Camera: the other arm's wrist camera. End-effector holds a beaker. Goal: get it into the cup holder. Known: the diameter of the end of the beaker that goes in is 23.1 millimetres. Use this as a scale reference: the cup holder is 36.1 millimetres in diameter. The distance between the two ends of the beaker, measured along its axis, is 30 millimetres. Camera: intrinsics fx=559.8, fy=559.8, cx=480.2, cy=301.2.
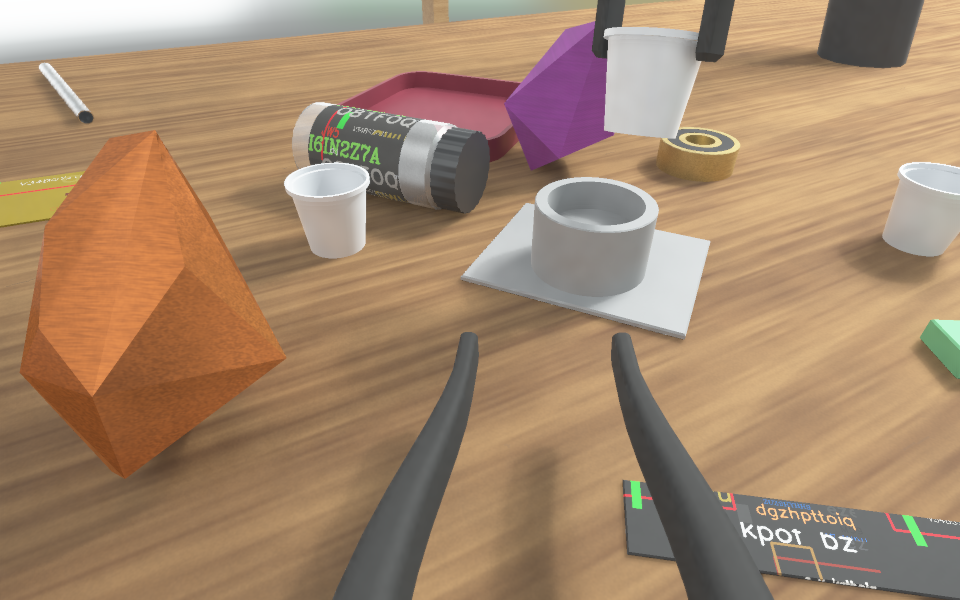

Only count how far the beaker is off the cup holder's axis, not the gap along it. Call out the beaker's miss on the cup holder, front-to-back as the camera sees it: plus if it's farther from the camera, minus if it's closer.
-4.5 mm
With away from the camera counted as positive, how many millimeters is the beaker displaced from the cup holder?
-4.5 mm
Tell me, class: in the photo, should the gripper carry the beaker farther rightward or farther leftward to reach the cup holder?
It should carry it farther leftward.
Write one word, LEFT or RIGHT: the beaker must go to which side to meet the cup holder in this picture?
LEFT
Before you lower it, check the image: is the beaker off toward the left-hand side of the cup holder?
No
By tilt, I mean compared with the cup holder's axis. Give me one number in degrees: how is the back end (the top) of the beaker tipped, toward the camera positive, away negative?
-17°
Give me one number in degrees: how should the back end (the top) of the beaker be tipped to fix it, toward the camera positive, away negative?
+17°
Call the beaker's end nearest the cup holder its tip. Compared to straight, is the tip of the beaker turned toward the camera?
Yes
